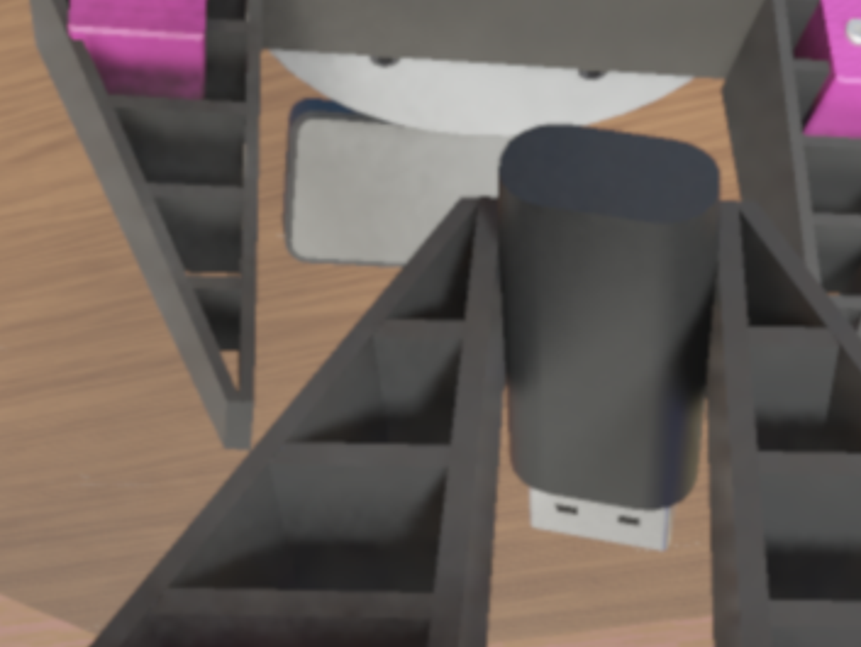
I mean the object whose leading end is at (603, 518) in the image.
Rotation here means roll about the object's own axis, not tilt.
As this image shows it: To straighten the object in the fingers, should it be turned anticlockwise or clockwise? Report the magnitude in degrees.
11 deg anticlockwise
